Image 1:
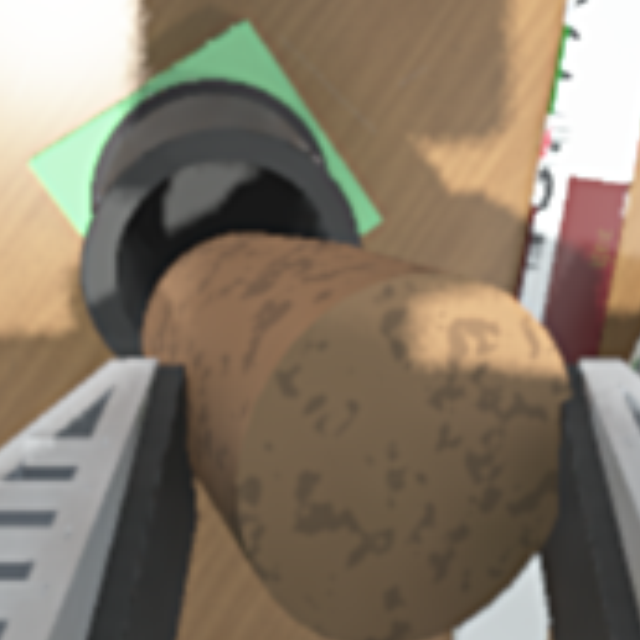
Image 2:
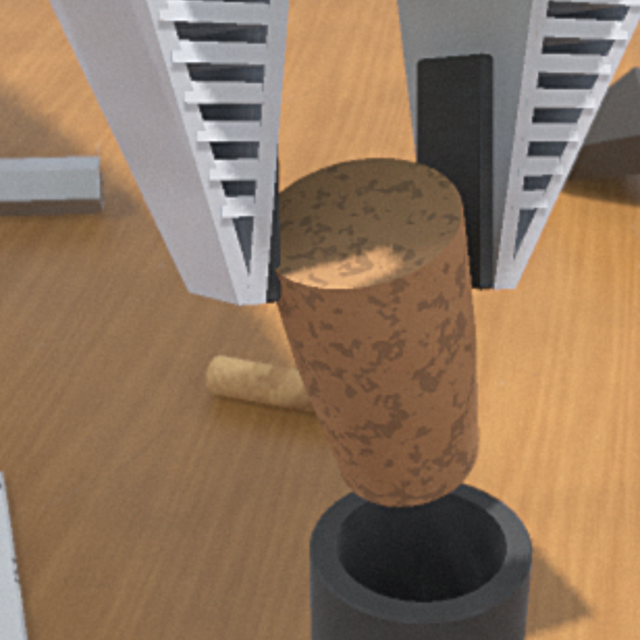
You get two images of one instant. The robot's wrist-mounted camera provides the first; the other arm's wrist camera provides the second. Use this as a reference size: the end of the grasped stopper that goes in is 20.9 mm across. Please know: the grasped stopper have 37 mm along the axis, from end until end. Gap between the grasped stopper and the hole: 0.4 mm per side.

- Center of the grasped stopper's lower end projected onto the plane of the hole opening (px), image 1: (233, 291)
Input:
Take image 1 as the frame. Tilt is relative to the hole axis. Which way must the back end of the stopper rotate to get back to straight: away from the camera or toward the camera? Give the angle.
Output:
Away from the camera, 2°
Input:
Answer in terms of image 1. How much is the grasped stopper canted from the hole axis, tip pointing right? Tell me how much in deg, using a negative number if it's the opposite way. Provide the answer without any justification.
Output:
-14
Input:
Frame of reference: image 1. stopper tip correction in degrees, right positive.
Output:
14
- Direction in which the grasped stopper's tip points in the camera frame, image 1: [-0.45, -0.01, 0.89]
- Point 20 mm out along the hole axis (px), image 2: (426, 414)
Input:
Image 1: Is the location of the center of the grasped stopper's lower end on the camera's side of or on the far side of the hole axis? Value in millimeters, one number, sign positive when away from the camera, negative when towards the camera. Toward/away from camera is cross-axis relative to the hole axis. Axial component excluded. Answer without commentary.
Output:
3
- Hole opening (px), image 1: (225, 265)
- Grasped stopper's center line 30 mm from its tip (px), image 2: (369, 266)
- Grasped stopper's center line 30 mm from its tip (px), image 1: (374, 426)
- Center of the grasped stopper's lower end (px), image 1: (241, 329)
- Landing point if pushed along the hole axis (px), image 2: (406, 532)
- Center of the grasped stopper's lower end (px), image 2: (408, 452)
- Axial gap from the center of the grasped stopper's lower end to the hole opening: 13 mm
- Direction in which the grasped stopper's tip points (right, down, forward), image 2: [0.11, 0.72, 0.68]
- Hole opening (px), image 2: (421, 543)
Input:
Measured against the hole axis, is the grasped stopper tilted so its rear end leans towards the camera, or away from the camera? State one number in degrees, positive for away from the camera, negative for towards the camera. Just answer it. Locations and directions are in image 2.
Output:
-10
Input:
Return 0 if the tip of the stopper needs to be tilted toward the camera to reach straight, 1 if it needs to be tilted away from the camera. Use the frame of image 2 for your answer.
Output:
0
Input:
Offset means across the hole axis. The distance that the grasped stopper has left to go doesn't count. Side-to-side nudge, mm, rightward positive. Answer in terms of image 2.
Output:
2 mm
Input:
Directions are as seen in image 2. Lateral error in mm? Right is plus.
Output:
-2 mm
